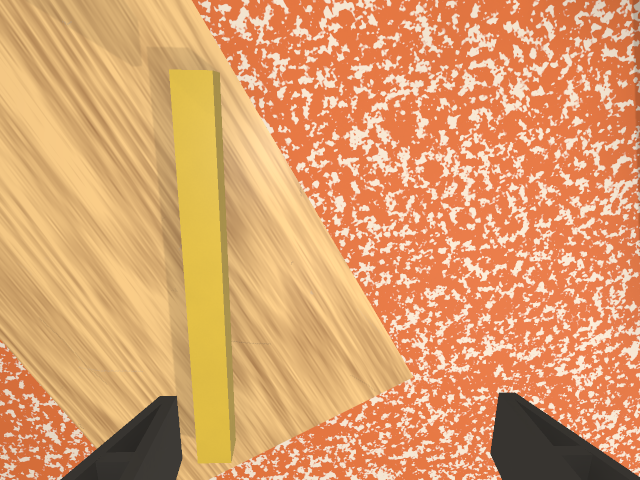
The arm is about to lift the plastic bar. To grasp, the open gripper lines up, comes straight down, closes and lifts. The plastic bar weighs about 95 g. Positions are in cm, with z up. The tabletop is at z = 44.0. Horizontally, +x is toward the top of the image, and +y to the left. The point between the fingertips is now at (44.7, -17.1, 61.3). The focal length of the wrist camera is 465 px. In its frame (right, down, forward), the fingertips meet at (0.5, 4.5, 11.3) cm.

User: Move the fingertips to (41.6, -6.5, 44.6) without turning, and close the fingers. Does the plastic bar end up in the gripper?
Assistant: No.

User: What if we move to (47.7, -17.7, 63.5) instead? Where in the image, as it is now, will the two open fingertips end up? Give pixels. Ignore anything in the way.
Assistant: (168, 369) and (593, 366)

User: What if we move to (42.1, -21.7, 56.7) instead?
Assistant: (349, 398) and (562, 395)

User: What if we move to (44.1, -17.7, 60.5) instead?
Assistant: (214, 425) and (504, 421)
